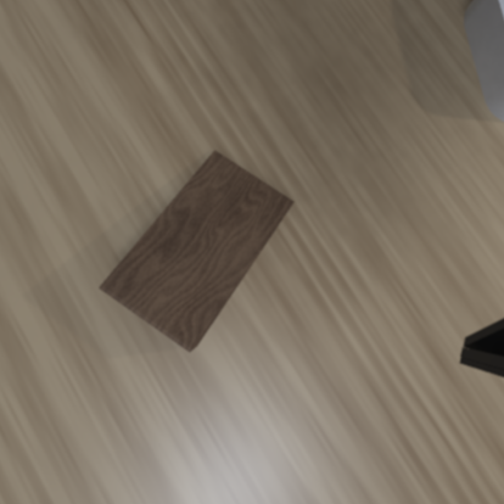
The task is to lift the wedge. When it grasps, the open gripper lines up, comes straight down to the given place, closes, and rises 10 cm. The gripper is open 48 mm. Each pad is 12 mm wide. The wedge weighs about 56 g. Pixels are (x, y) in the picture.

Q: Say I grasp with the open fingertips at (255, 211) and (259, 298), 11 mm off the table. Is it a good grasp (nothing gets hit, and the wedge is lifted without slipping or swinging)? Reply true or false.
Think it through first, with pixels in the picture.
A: Way in: clear.
The fingers overlap it by 4 mm from their tips.
They meet a corner or a slope.
That's too steep for friction to hold.
Answer: false
